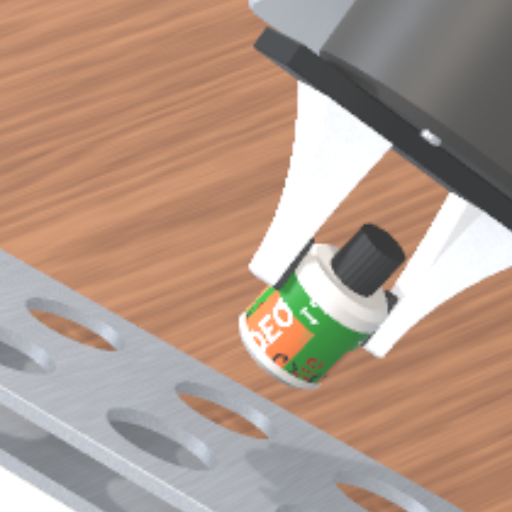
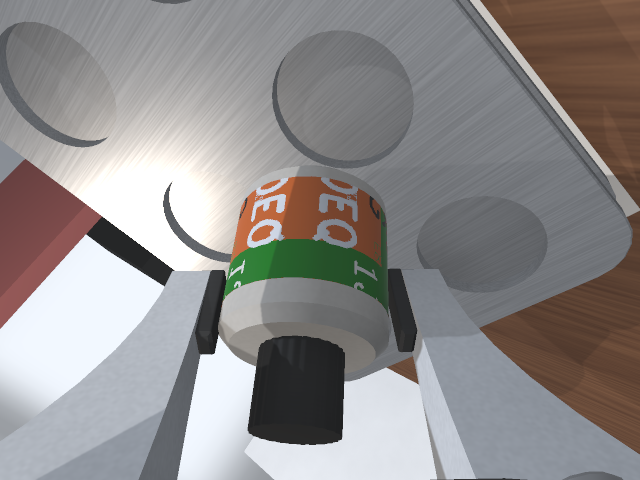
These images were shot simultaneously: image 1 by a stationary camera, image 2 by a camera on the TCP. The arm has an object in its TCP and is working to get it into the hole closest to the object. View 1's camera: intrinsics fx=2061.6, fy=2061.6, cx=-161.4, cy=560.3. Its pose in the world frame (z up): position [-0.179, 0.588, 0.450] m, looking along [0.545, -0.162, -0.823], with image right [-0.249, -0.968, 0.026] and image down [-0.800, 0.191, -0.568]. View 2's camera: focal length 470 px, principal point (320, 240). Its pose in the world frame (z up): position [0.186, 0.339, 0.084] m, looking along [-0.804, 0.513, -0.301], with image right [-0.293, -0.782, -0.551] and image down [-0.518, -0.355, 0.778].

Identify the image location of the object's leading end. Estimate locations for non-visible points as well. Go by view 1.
(275, 355)
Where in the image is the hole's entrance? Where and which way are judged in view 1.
(226, 410)
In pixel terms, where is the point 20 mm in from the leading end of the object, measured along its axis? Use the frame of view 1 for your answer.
(328, 300)
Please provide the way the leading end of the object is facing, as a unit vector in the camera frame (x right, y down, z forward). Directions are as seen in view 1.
[-0.53, 0.61, 0.59]
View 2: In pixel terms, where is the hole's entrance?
(340, 105)
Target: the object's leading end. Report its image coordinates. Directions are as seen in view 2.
(314, 206)
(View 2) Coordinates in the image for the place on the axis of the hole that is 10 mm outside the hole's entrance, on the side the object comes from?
(331, 126)
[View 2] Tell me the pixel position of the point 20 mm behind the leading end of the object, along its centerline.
(306, 303)
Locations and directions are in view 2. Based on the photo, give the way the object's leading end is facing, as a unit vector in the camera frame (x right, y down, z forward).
[0.06, -0.83, 0.56]
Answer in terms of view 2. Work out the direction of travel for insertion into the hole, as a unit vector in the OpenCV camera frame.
[0.21, -0.62, 0.76]
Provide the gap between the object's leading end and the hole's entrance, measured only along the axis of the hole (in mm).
21.4
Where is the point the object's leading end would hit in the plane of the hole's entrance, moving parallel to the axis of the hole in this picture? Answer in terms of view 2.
(335, 152)
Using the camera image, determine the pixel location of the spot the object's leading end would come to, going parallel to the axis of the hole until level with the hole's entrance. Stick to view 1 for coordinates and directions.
(237, 427)
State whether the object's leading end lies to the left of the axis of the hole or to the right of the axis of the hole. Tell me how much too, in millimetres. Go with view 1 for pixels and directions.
4.7 mm right
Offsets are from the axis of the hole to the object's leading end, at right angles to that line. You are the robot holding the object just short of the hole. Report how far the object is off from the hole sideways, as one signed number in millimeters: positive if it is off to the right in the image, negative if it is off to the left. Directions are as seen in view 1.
+4.7 mm
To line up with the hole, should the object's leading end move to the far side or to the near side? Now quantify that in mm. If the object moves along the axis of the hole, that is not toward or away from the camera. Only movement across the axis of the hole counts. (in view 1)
9.9 mm to the far side
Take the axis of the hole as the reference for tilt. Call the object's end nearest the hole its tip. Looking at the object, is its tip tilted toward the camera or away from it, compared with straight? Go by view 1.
away
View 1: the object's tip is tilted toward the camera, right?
no
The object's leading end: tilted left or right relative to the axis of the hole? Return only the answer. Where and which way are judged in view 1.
left
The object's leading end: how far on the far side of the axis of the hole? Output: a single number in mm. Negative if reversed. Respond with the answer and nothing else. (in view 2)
10.6
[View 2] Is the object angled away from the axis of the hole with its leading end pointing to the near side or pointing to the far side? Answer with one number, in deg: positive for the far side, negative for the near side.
-14
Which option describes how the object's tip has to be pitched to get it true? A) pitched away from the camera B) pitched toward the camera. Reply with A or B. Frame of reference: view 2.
A
